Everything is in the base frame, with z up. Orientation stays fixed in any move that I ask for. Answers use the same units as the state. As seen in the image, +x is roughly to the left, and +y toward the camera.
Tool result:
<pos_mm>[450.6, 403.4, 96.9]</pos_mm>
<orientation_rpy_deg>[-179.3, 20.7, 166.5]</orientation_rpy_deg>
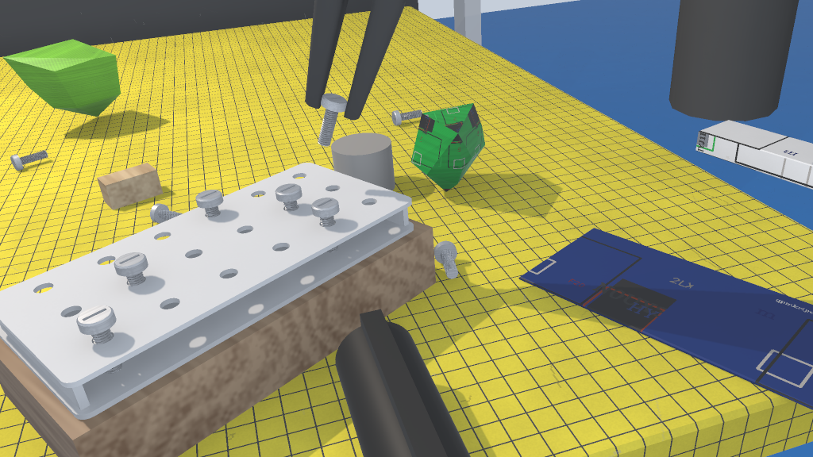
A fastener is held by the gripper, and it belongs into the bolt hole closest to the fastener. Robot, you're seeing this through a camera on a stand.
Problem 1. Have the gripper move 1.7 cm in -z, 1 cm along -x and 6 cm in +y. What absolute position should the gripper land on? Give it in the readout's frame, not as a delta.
[440.6, 463.4, 79.9]
